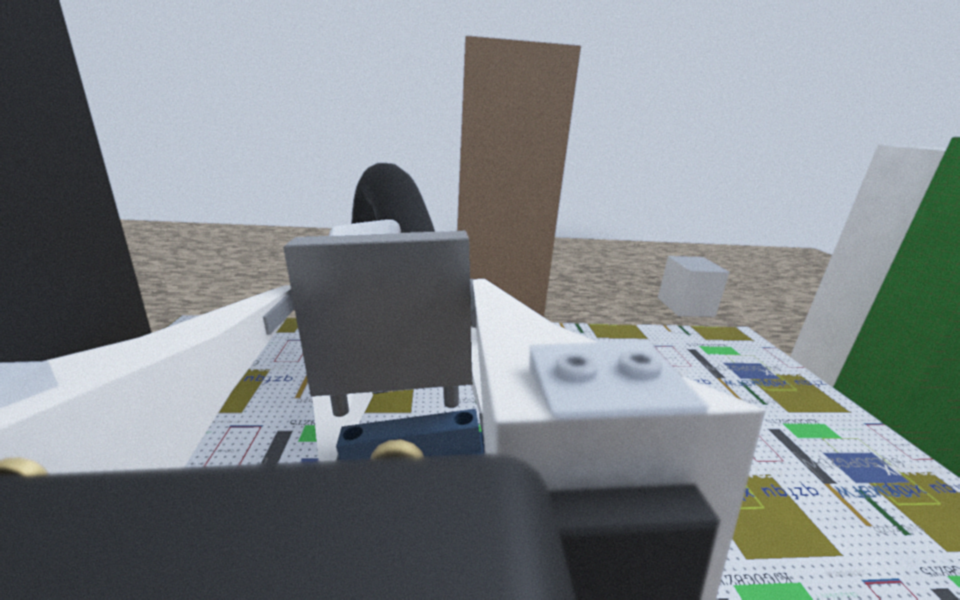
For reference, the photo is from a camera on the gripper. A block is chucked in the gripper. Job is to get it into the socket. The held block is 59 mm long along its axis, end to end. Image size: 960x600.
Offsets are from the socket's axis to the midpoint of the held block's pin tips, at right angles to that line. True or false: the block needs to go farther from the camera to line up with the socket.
False
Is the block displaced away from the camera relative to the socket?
Yes
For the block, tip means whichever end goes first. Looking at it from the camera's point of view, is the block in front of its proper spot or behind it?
behind
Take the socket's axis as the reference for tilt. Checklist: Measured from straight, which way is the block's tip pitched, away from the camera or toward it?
The tip is pitched 3° toward the camera.
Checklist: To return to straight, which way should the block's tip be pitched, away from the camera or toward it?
The tip should be pitched 3° away from the camera.
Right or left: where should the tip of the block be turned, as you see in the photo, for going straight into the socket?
right
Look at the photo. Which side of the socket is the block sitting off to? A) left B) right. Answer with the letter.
A
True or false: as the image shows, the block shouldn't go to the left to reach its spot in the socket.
True
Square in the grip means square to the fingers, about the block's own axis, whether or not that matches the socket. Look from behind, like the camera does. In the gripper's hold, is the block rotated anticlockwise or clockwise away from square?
It's rotated anticlockwise by 4 degrees.
